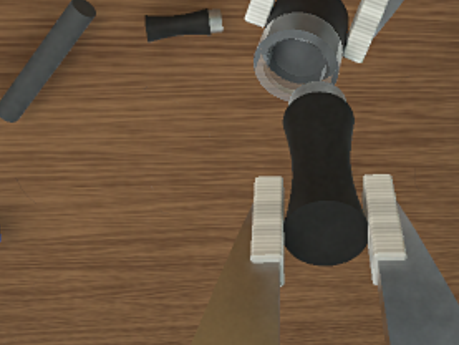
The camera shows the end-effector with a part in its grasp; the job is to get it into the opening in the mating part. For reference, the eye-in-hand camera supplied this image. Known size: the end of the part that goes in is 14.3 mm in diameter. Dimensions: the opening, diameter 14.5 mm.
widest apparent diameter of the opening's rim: 60 px
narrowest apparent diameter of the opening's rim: 50 px
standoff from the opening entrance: 3.5 mm
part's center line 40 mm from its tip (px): (324, 214)
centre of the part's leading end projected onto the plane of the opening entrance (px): (319, 96)
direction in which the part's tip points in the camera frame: [0.03, -0.54, 0.84]

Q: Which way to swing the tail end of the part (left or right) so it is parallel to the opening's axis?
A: left

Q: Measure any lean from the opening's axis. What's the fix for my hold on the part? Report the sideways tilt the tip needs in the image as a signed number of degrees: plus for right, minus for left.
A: 9°
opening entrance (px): (295, 67)

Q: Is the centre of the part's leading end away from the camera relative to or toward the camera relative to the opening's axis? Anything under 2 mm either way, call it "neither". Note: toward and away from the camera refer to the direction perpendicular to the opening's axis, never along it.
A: away
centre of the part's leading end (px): (317, 105)

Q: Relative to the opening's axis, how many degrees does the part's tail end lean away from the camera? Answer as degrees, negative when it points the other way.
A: -4

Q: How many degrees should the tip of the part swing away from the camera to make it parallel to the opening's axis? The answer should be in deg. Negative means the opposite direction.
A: -4
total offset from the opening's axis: 10.0 mm
